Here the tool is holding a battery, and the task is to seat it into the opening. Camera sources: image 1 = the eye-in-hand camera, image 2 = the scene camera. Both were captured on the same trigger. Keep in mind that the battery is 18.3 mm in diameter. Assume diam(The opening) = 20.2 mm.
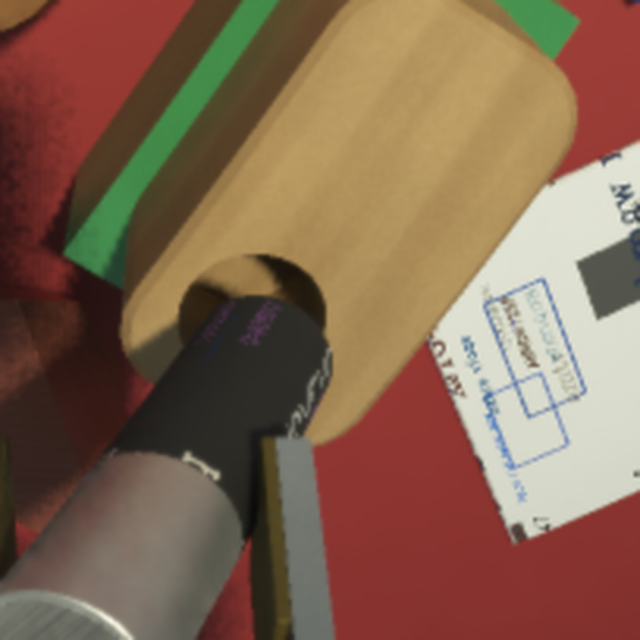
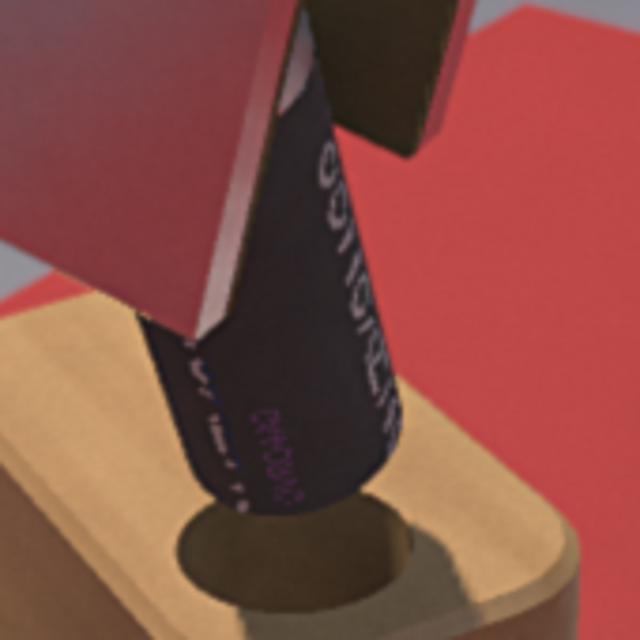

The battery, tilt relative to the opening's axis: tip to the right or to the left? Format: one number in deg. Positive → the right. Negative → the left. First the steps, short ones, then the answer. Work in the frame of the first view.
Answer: Tip at (263, 356)
50 mm back along its center line: (120, 580)
If it were straight, that would be at (294, 597)
The difference has a component of 172.0 px to the left
At about 10.45 px/mm, that's 172.0 / 10.45 = 16.5 mm
Its rear end leans asin(16.5 / 50) = 19° that way, so its tip points to the right
Final answer: 19
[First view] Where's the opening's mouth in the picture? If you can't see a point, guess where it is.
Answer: (252, 320)
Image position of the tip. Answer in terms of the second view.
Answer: (294, 432)
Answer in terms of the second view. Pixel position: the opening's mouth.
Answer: (294, 544)
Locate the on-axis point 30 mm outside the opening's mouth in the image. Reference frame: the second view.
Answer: (280, 225)
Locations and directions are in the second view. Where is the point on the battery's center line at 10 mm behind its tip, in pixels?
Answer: (269, 351)
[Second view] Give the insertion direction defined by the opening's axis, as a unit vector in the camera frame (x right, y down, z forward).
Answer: [0.04, 0.83, 0.56]
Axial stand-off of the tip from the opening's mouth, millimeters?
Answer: 10.6 mm
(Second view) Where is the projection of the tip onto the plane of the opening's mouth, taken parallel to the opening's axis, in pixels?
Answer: (298, 539)
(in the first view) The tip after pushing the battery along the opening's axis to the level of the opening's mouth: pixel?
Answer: (258, 319)
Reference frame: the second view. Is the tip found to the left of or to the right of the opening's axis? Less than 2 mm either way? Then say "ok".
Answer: ok
